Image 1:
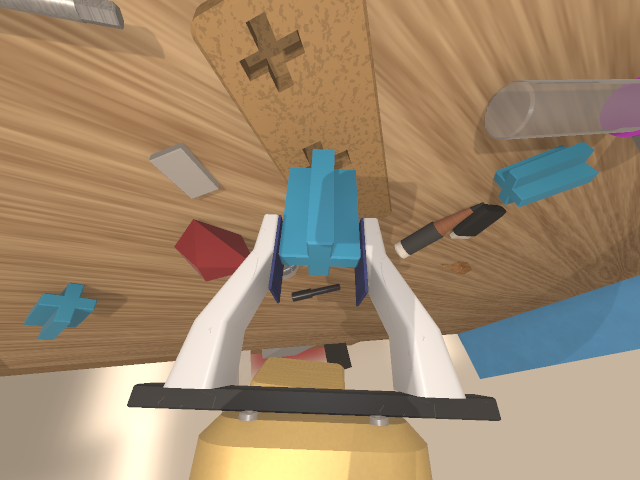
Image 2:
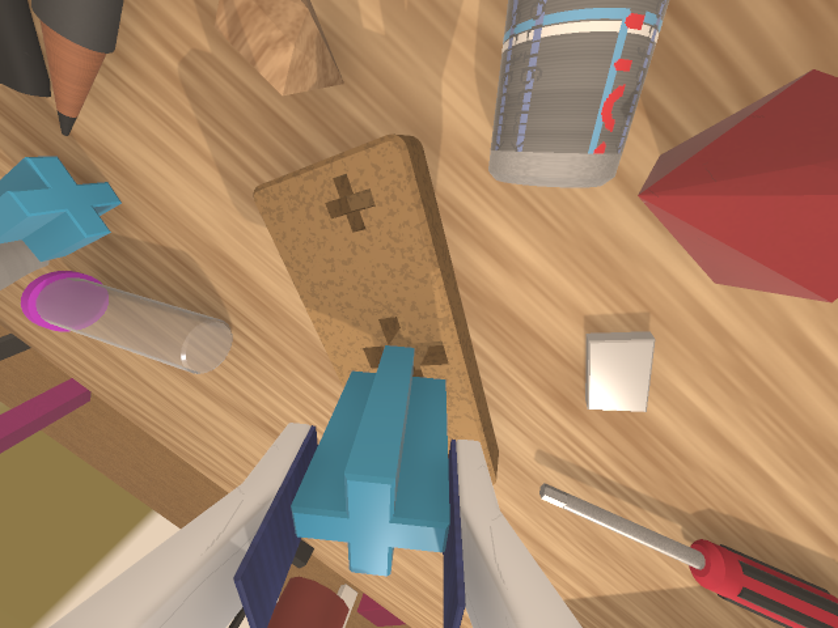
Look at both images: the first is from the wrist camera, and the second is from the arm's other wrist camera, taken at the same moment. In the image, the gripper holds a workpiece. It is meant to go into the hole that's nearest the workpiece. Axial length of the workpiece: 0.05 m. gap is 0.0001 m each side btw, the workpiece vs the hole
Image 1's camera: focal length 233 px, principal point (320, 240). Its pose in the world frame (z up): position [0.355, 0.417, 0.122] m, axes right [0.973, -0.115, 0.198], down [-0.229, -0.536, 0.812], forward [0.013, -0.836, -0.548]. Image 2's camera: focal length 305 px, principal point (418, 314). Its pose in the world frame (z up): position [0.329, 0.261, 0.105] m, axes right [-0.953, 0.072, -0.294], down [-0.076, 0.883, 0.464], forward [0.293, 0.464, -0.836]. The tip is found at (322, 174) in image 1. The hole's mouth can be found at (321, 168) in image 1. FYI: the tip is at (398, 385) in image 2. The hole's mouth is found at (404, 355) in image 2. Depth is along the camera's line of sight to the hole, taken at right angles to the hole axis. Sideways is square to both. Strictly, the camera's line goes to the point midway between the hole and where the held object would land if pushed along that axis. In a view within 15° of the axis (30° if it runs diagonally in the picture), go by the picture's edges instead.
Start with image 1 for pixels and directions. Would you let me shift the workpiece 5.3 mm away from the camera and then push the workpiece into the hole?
No. Tilt the workpiece's back end 14 degrees right, pivoting on its tip. Turn it 20 degrees counterclockwise, as seen from its back end. Then make that move, and guide it straight in.
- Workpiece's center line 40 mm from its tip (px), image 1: (320, 241)
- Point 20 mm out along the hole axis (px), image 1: (329, 193)
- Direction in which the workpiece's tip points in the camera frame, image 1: [0.03, -0.88, 0.48]
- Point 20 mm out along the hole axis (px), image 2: (383, 391)
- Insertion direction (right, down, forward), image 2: [0.29, -0.46, 0.84]
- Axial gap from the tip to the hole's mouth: 10.7 mm
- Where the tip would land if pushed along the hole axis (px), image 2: (407, 367)
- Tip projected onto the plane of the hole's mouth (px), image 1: (318, 161)
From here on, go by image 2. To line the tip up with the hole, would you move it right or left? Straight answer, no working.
Left
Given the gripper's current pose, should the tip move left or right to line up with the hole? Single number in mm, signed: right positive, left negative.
-3.4
